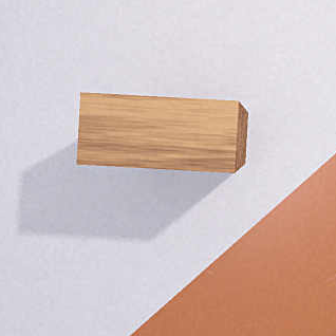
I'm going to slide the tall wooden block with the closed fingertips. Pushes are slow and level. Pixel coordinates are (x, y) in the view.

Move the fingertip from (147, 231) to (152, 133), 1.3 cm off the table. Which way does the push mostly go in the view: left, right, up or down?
up

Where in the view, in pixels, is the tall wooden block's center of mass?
(177, 134)

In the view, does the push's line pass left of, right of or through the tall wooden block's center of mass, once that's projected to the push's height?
Left of it

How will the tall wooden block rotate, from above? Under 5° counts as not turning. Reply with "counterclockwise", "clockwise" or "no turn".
clockwise
